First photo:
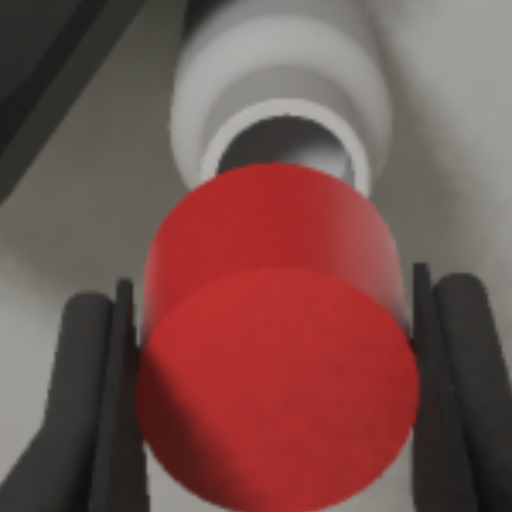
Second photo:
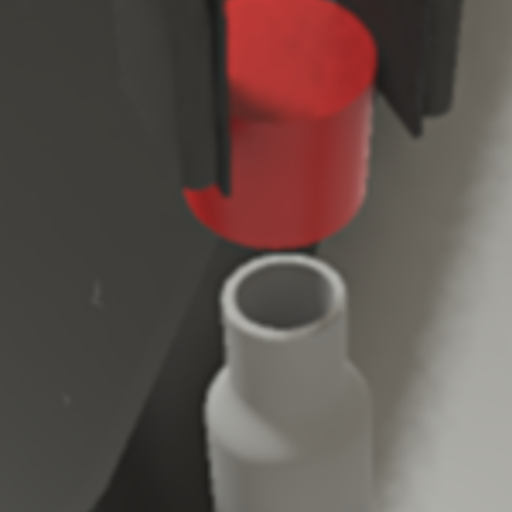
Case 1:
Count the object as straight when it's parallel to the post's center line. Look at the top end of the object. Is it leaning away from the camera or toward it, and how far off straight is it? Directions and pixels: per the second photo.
Toward the camera, 7 degrees
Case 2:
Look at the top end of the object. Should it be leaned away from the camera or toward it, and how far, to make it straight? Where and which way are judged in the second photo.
Away from the camera, 7 degrees
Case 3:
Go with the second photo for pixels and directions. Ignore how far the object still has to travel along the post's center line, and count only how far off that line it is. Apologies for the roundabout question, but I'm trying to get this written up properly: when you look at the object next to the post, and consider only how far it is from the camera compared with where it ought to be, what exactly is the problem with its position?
It's too close to the camera
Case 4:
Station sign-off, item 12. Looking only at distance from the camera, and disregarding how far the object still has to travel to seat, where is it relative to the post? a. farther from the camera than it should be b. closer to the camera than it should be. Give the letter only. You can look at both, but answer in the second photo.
b
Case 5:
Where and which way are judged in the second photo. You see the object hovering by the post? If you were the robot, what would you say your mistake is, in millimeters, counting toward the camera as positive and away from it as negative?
+2.3 mm
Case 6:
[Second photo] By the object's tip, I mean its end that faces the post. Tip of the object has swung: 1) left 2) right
1
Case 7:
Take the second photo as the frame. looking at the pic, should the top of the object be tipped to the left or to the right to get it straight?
left
